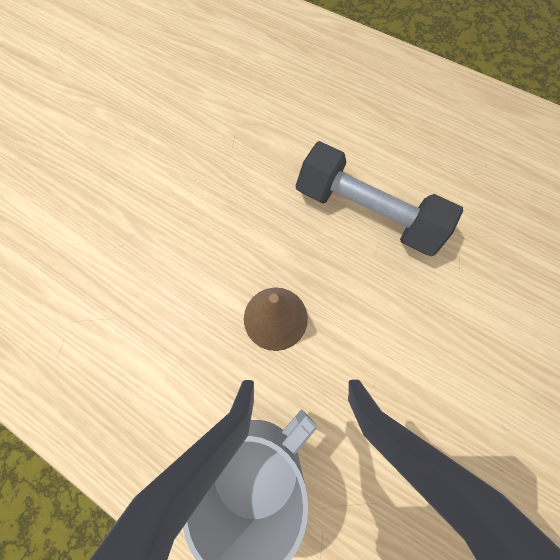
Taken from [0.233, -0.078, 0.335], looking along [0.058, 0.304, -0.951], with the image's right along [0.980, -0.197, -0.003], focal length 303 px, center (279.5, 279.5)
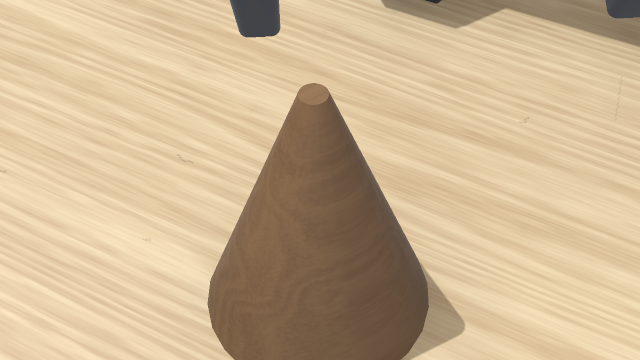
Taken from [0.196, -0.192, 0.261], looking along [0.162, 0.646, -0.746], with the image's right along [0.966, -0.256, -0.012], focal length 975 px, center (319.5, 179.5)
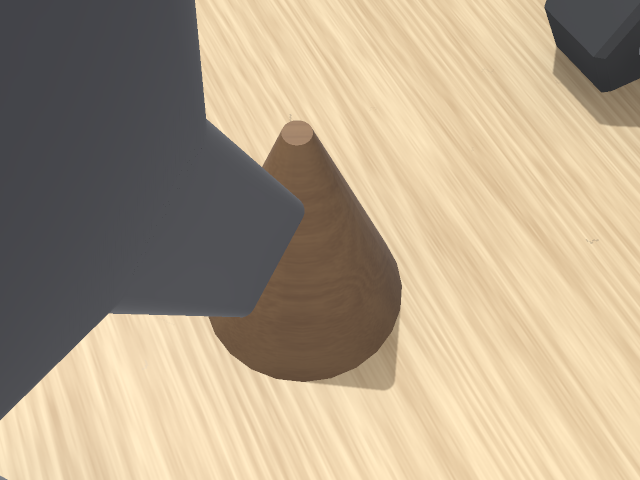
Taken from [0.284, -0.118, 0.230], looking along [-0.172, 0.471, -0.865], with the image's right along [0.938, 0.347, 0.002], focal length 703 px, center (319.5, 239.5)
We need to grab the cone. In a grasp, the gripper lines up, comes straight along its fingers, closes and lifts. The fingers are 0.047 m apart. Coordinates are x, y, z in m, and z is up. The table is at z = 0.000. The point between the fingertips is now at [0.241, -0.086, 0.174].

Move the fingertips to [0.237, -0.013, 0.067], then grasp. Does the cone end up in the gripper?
Yes

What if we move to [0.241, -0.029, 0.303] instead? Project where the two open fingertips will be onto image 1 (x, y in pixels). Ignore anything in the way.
[115, 32] and [431, 30]

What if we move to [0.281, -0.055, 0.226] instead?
[333, 290] and [458, 289]

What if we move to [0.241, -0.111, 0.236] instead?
[250, 495] and [418, 494]

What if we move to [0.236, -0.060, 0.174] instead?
[234, 343] and [324, 342]

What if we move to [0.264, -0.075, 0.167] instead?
[292, 362] and [380, 361]

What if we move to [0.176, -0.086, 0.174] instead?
[121, 419] and [218, 419]

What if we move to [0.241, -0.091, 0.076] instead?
[265, 393] and [324, 393]

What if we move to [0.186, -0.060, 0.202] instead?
[110, 358] and [220, 358]
